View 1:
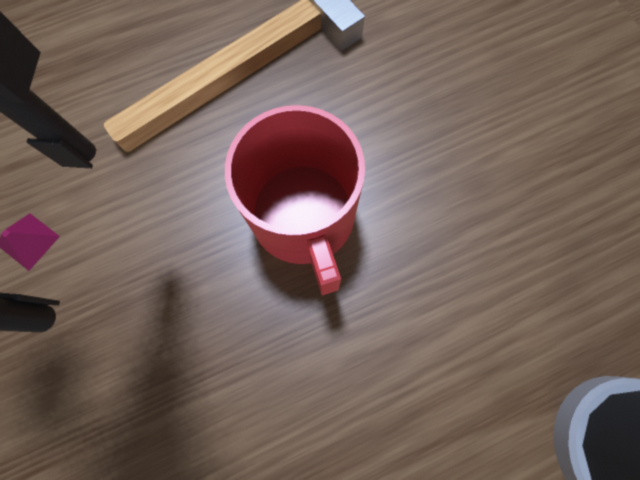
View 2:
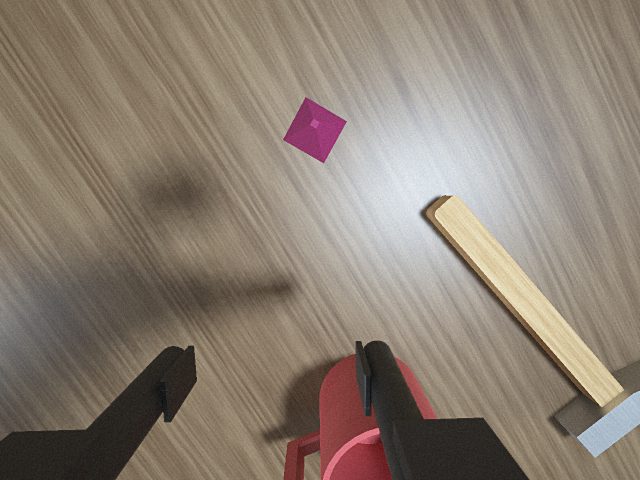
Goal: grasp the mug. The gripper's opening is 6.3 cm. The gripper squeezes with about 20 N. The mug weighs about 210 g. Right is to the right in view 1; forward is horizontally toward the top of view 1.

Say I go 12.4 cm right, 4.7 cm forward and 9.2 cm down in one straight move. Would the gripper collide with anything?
Yes.
